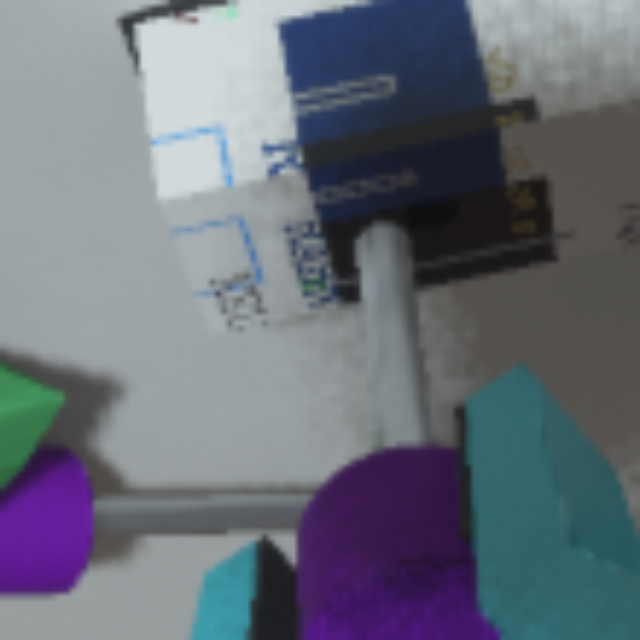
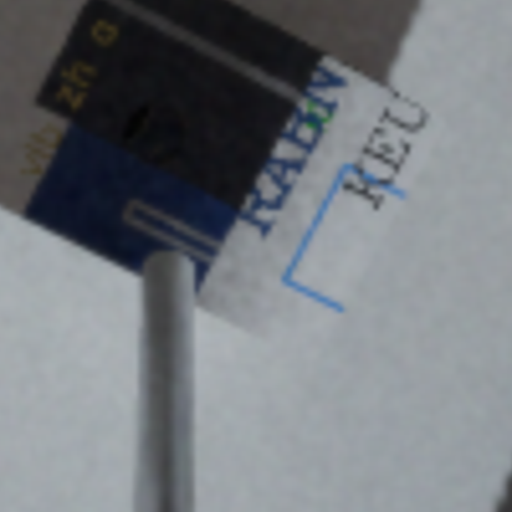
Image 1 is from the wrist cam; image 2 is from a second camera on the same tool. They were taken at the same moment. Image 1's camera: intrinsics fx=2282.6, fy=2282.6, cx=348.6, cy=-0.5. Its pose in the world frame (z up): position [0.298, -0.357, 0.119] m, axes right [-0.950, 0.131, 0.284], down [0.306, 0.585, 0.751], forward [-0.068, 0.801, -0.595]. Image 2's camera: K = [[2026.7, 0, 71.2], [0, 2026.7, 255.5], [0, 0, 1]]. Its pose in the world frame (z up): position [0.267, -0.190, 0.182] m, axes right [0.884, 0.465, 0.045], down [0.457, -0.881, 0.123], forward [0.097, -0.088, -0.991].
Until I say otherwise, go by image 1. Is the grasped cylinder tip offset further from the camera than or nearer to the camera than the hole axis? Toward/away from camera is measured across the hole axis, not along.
Nearer
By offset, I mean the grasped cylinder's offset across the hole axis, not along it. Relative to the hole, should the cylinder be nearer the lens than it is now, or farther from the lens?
Farther
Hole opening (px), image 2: (156, 134)
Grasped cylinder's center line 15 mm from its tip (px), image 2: (165, 397)
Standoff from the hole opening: 7.2 mm
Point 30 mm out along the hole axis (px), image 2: (245, 190)
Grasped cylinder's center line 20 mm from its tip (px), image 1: (399, 392)
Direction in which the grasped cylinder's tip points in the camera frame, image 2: [0.05, -0.59, 0.80]
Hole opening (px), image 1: (431, 214)
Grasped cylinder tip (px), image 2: (168, 271)
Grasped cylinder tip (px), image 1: (383, 245)
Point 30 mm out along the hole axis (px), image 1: (504, 548)
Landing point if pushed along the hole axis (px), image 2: (150, 255)
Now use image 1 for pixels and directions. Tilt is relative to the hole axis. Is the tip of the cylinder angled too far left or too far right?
Too far right
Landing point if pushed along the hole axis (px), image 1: (368, 169)
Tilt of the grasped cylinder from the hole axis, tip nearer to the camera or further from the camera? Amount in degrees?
28° further
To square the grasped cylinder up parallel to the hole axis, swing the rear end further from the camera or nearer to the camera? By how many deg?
28° further
